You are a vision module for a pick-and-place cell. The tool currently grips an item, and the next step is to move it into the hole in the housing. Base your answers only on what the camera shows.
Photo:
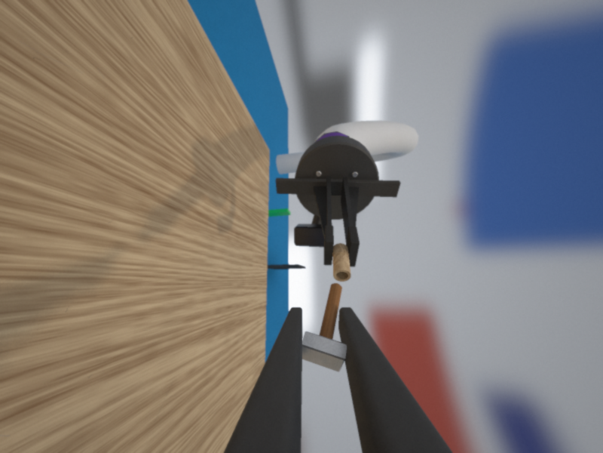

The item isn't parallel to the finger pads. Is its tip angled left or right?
Right
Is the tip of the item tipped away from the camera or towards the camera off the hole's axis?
Towards
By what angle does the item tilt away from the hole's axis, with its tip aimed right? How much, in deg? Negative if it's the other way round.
12
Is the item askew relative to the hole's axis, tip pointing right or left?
Right
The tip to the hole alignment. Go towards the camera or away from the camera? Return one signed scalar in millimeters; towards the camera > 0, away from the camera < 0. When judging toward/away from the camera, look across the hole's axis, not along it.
-5.5
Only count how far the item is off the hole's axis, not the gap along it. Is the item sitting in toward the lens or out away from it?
in
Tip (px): (336, 285)
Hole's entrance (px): (342, 275)
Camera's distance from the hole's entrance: 12.1 cm
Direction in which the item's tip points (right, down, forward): [0.30, -0.64, 0.71]
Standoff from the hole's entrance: 10.7 mm
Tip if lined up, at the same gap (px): (343, 292)
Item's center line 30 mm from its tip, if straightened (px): (339, 348)
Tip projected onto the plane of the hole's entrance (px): (336, 269)
